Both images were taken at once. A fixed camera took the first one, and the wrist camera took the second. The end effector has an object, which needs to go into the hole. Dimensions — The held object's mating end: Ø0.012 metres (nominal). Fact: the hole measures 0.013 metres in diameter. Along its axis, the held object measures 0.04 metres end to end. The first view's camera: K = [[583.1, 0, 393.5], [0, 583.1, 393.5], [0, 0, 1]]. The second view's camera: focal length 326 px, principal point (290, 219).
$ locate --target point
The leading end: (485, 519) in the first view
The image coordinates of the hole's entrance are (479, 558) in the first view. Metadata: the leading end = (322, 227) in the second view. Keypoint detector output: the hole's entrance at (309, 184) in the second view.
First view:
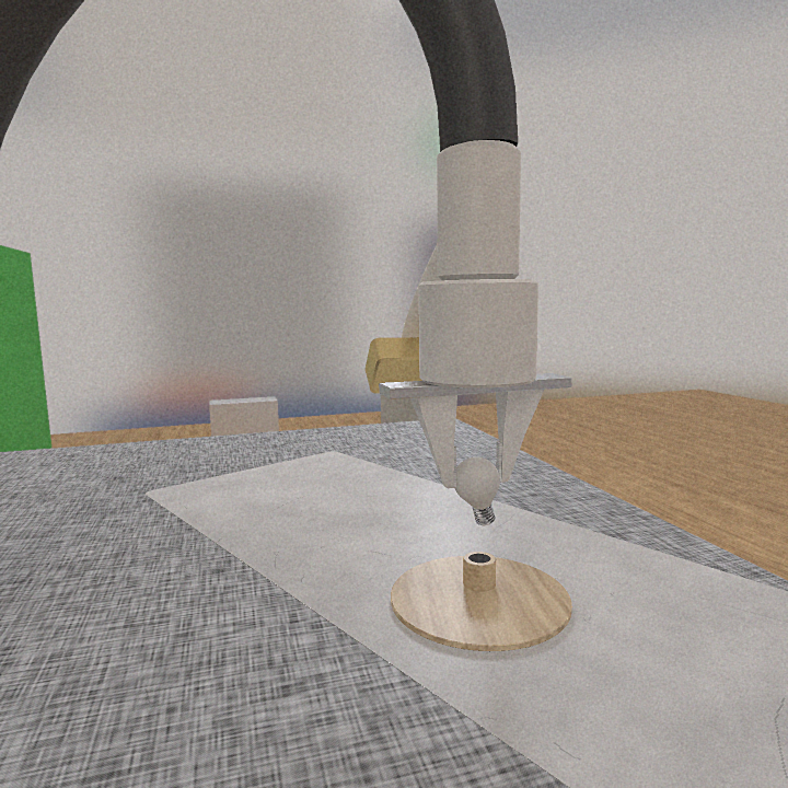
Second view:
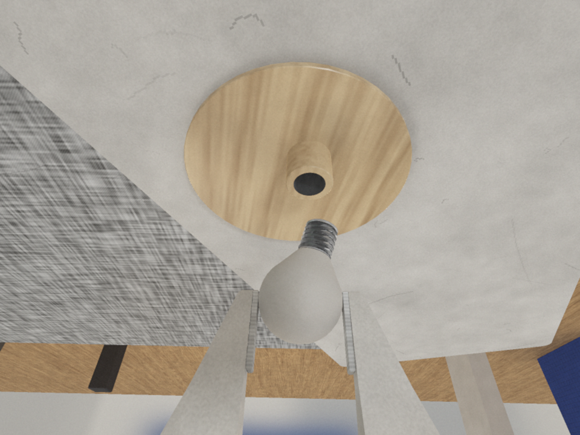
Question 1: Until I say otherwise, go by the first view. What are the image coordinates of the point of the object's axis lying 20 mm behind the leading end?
(478, 491)
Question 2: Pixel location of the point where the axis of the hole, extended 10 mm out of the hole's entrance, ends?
(479, 542)
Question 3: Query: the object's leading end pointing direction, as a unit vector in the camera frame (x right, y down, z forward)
[0.25, 0.90, 0.36]
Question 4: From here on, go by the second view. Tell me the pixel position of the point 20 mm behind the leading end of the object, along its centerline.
(306, 278)
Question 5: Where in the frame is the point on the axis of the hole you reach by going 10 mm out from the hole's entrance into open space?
(310, 202)
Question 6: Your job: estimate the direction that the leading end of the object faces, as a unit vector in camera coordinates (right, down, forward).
[0.30, -0.82, 0.49]
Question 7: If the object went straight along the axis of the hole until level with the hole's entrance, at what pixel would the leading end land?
(319, 183)
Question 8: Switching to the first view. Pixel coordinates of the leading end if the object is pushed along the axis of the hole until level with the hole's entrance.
(485, 556)
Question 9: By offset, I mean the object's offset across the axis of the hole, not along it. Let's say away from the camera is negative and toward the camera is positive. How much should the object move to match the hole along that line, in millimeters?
+3 mm
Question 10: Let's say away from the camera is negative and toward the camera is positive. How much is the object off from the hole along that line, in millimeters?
-3 mm
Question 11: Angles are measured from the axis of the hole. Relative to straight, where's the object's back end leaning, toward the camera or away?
It's leaning toward the camera.
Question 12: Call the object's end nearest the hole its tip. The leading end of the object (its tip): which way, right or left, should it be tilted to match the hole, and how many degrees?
Left, 11°
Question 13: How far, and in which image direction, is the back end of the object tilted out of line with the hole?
11° to the left
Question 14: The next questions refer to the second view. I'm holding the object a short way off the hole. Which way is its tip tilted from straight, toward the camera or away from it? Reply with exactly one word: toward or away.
toward
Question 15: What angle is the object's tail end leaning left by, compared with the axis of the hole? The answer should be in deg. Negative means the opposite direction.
17
